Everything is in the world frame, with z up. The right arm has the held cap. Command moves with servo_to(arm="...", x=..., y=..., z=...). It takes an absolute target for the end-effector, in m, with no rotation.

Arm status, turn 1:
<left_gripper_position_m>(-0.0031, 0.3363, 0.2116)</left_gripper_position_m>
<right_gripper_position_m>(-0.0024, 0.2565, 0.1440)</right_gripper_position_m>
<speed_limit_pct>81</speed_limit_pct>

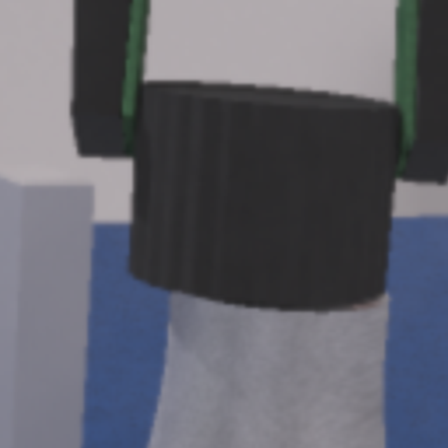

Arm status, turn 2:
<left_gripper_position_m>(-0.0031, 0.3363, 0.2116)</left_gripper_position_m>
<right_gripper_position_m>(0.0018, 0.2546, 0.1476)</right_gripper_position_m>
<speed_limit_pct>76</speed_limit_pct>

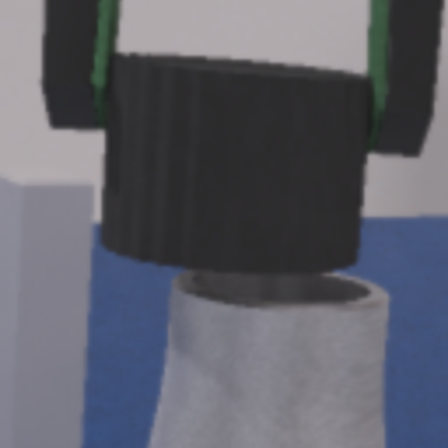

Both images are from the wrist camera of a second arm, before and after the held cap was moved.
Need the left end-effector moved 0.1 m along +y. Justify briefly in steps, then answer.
Now at (-0.0031, 0.3363, 0.2116)
Move by (0.0000, 0.1000, 0.0000)
x: -0.0031 + 0.0000 = -0.0031
y: 0.3363 + 0.1000 = 0.4363
z: 0.2116 + 0.0000 = 0.2116
So: servo_to(arm="left", x=-0.0031, y=0.4363, z=0.2116)
